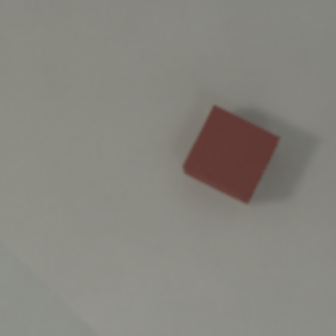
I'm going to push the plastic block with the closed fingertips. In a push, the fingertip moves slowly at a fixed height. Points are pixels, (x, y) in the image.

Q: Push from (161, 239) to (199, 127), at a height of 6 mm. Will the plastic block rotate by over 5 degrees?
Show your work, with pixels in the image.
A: In the image, it goes mostly up.
The center of mass is at (231, 155).
The push's line passes left of the center of mass.
Pushing up, left of the center of mass, turns it clockwise.
Answer: Yes
